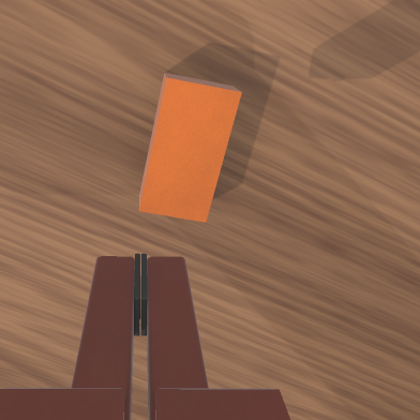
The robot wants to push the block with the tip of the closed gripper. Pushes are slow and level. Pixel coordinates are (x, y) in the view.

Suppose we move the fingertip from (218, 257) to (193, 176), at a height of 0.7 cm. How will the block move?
It slides along with almost no turn.
